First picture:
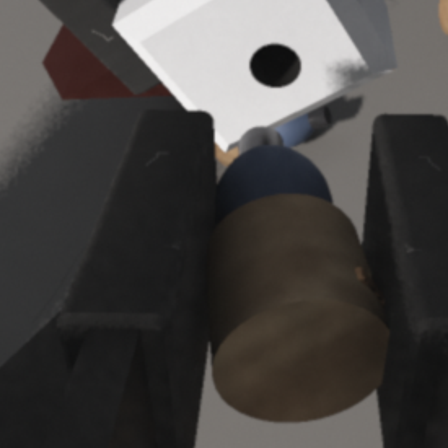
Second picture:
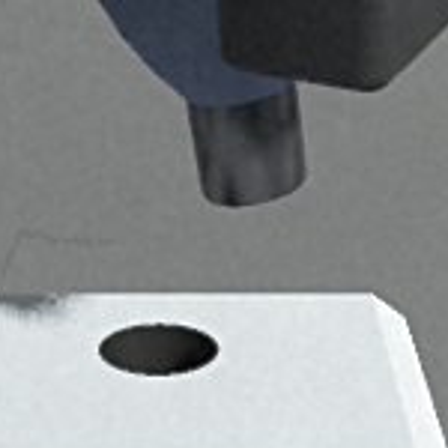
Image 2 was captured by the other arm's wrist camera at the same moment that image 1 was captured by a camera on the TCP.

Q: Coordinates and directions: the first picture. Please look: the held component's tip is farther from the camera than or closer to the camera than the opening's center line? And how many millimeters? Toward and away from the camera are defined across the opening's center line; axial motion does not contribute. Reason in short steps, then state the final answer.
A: The first picture: tip at (260, 144), opening at (275, 66)
The second picture: tip at (254, 185), opening at (158, 348)
Let g be the gap along the axis, d the offset away from the first picture's camera, and s the offset to the right in the first picture
s ≈ -1.3 mm
In the first picture it looks 9.1 mm out along the axis: 0.55 g + 0.84 d + 0.01 s = 9.1
In the second picture it looks 7.9 mm out along the axis: 0.91 g + 0.34 d + 0.25 s = 7.9
Solving: g = 6.6 mm, d = 6.5 mm
Answer: 6.5 mm farther
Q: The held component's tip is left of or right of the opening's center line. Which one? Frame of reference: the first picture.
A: left
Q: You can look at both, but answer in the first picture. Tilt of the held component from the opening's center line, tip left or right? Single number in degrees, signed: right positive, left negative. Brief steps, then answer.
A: Tip at (260, 144)
30 mm back along its center line: (297, 331)
If it were straight, that would be at (247, 360)
The difference has a component of 47.6 px right
At about 11.45 px/mm, that's 47.6 / 11.45 = 4.2 mm
Its tail end leans asin(4.2 / 30) = 8° that way, so its tip points left
Answer: -8
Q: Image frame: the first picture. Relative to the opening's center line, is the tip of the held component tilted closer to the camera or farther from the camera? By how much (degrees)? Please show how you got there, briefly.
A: Tip at (260, 144)
30 mm back along its center line: (297, 331)
If it were straight, that would be at (247, 360)
The difference has a component of 25.6 px closer to the camera
At about 6.59 px/mm, that's 25.6 / 6.59 = 3.9 mm
Its tail end leans asin(3.9 / 30) = 7° that way, so its tip points farther from the camera
Answer: 7° farther
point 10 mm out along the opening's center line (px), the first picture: (273, 118)
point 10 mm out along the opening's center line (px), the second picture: (157, 144)
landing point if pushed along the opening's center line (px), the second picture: (249, 311)
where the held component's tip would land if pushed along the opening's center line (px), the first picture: (262, 110)
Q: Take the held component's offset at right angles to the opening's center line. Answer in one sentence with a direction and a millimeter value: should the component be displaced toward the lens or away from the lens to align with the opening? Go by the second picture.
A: It should be displaced 4.8 mm toward the lens.
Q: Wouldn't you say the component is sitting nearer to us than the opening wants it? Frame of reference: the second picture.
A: No
